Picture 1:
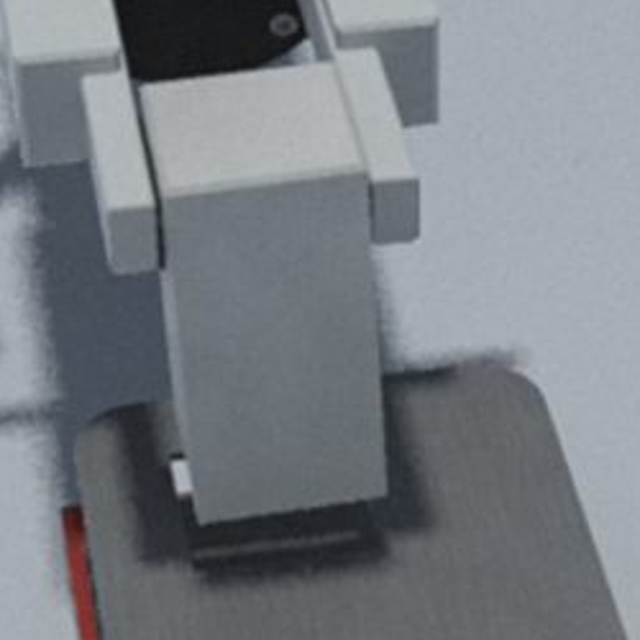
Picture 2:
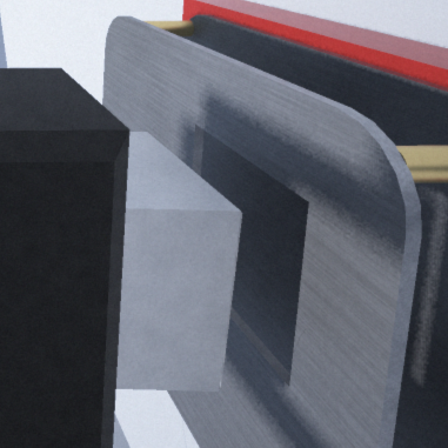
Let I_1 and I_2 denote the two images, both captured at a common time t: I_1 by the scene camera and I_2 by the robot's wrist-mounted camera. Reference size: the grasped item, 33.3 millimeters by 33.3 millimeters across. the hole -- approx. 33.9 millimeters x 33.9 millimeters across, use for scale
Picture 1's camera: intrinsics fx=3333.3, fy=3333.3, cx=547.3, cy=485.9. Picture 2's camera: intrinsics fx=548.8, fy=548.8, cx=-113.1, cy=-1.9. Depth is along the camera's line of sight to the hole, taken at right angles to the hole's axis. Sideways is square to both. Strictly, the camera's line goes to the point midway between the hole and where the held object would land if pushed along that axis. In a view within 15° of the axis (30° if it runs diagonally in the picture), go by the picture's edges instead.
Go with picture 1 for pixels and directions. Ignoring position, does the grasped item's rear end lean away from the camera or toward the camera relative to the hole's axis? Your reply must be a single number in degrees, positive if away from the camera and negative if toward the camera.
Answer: 0
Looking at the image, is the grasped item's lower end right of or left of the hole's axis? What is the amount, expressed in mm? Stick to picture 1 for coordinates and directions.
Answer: right, 1 mm
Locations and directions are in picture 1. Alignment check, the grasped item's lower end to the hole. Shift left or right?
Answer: left
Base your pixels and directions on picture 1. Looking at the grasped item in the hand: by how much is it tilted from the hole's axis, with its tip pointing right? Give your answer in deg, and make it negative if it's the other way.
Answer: 2
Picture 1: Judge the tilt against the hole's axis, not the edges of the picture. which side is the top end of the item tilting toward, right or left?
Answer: left
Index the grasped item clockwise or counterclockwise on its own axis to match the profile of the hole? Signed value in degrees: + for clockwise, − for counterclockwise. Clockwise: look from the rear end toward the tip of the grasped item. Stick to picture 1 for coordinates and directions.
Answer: 0
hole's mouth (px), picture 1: [274, 500]
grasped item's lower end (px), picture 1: [279, 455]
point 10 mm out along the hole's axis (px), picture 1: [272, 457]
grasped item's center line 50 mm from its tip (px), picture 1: [260, 226]
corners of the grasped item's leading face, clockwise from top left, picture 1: [181, 414], [351, 390], [380, 497], [204, 522]
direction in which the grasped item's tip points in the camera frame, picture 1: [0.01, 0.77, 0.64]
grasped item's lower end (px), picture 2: [183, 245]
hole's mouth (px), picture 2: [236, 238]
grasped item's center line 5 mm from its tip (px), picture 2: [158, 244]
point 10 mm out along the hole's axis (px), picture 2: [185, 238]
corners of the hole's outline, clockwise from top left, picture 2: [195, 124], [309, 202], [289, 387], [185, 263]
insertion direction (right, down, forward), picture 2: [1.00, -0.01, -0.01]
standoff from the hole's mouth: 10 mm
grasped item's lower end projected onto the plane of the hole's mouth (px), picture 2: [235, 244]
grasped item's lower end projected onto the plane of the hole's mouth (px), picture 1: [281, 499]
